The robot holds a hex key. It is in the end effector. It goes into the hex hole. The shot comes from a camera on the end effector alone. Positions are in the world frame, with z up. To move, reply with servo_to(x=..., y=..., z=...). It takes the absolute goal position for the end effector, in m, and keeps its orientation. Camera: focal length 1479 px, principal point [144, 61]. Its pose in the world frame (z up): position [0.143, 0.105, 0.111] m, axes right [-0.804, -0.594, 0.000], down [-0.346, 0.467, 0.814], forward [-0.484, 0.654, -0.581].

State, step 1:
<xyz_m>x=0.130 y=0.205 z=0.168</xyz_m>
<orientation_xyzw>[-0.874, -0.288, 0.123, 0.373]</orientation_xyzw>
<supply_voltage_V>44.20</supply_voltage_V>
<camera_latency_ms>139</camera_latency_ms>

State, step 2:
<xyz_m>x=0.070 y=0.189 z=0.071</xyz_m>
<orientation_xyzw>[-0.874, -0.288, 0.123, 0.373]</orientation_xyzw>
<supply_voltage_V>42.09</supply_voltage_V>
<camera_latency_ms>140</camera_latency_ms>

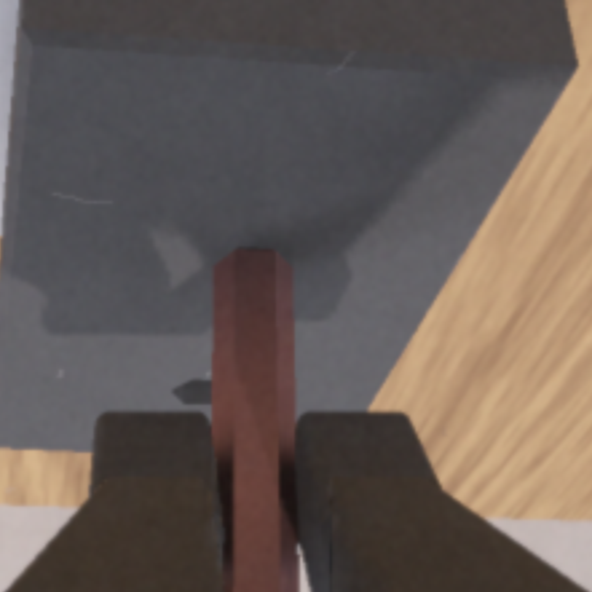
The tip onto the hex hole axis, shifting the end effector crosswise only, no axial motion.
servo_to(x=0.056, y=0.213, z=0.071)
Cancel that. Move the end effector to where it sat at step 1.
servo_to(x=0.130, y=0.205, z=0.168)
